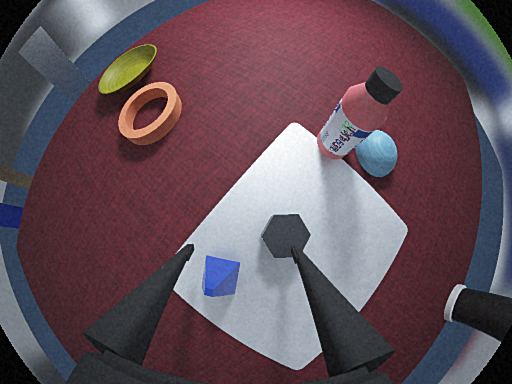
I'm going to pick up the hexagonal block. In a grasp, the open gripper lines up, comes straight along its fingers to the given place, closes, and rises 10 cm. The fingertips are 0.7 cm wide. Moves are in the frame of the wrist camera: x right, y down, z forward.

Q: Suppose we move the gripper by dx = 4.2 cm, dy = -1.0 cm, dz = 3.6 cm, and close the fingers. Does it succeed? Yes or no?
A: Yes
